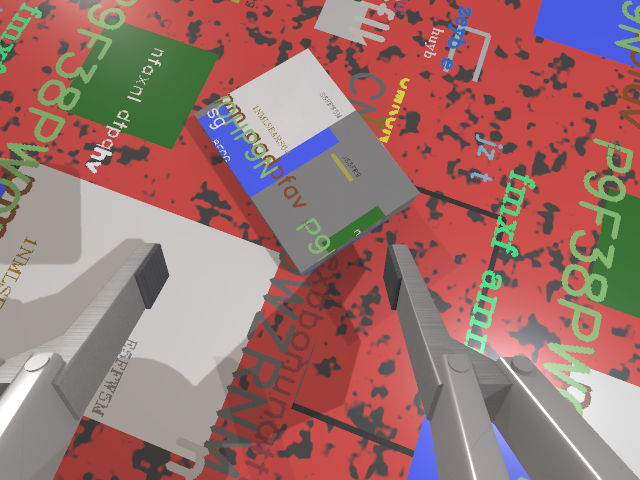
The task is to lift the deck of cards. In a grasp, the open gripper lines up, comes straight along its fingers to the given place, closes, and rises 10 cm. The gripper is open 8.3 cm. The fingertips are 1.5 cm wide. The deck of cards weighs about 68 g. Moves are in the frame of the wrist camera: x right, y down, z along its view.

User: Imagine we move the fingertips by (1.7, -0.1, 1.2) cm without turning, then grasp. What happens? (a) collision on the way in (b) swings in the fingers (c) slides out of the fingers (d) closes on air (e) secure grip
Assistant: c

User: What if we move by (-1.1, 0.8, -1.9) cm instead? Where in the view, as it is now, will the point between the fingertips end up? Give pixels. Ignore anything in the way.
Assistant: (235, 287)

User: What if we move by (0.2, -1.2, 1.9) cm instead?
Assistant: (285, 230)

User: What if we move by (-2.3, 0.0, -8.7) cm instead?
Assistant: (8, 301)

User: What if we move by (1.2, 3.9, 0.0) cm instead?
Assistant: (306, 363)

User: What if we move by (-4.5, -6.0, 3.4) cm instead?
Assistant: (190, 130)

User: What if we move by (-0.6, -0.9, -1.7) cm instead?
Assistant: (252, 235)
